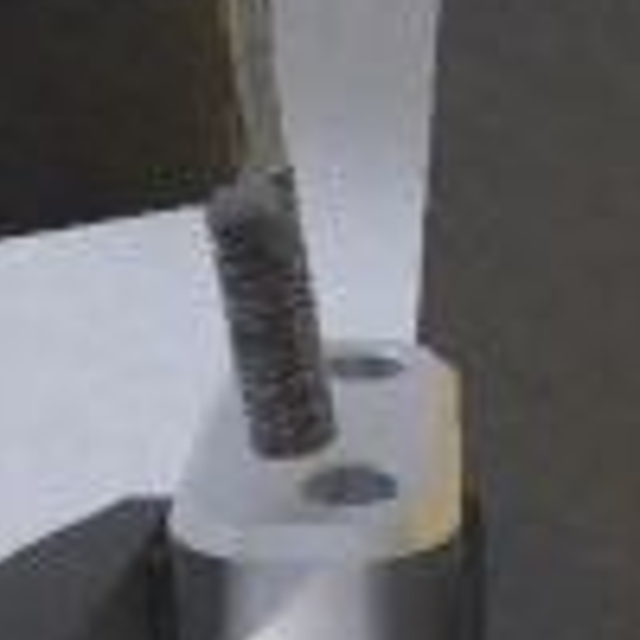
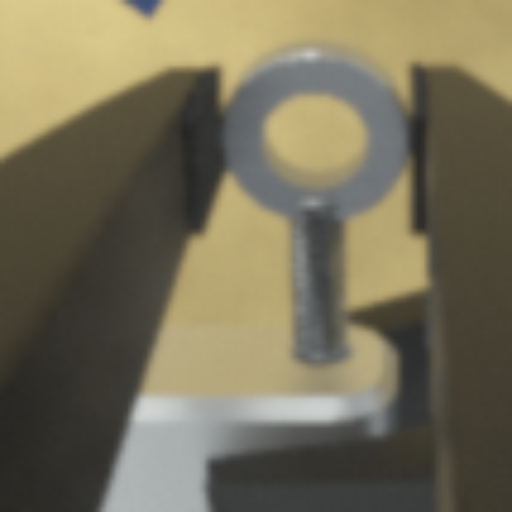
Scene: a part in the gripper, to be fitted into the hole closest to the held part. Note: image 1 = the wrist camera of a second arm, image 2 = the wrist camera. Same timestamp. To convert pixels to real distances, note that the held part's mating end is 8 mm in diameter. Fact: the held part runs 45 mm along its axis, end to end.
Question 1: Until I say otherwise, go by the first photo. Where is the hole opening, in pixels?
(349, 481)
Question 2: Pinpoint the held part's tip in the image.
(295, 444)
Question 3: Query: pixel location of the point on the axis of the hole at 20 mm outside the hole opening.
(342, 256)
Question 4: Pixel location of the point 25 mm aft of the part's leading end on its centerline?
(241, 154)
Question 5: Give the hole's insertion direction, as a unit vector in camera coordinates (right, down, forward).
[0.00, 0.89, 0.46]
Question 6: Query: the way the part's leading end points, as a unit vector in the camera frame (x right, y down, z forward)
[0.13, 0.87, 0.47]
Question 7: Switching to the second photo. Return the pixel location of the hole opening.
(322, 349)
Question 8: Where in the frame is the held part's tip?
(320, 342)
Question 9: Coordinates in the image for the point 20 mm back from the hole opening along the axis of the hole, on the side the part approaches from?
(319, 220)
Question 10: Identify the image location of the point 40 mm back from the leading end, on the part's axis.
(315, 80)
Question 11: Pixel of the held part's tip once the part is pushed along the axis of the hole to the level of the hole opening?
(320, 364)
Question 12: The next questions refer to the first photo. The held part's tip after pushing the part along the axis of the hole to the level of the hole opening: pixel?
(297, 481)
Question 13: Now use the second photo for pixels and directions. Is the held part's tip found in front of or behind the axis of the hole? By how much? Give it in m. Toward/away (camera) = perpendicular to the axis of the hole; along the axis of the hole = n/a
In front, 0.0045 m
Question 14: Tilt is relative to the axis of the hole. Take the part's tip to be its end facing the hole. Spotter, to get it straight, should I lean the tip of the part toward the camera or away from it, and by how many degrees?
Toward the camera, 7°
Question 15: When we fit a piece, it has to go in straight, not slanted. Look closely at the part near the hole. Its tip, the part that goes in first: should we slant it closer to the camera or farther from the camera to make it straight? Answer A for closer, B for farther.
A
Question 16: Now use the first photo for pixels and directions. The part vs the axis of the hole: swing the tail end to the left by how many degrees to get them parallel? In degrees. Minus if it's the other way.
-7
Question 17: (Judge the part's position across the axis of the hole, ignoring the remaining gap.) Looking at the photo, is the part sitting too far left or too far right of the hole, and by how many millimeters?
Too far left, 4.5 mm
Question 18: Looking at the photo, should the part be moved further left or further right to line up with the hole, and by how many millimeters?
Further right, 4.5 mm
